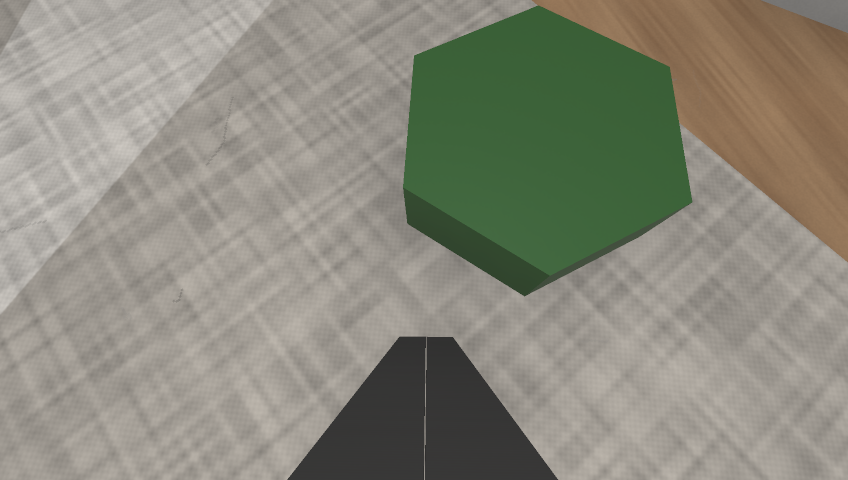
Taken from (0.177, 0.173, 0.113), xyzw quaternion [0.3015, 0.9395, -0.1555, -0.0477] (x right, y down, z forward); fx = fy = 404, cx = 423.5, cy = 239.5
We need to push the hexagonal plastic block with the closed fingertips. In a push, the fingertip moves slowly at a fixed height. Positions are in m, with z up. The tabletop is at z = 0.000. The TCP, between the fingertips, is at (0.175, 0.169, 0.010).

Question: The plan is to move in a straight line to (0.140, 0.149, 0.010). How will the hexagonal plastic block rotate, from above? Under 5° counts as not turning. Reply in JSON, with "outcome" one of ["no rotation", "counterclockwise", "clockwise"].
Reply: {"outcome": "no rotation"}

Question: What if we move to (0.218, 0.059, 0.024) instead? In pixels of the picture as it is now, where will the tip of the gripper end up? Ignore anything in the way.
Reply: (48, 101)

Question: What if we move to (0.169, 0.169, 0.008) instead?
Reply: (443, 344)

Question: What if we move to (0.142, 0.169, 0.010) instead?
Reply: (526, 281)
